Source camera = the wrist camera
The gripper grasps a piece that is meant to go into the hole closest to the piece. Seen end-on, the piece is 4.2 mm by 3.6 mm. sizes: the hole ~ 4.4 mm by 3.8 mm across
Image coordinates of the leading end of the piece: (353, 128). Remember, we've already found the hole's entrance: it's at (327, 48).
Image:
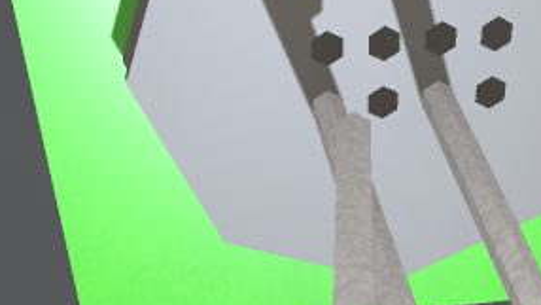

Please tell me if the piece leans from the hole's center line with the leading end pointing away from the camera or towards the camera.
away

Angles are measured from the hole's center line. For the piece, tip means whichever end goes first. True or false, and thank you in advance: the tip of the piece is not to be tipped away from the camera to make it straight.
True

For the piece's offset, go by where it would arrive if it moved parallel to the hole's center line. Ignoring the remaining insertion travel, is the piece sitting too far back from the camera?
Yes.

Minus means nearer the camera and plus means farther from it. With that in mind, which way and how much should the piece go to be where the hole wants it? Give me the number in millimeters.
-1 mm

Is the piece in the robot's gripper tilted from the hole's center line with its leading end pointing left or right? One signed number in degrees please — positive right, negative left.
+9.2

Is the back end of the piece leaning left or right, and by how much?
Left, 9.2°

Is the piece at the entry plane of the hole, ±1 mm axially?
no
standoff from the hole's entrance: 17 mm
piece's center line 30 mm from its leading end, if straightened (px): (414, 297)
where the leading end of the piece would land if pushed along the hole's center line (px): (327, 55)
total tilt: 11.4 deg
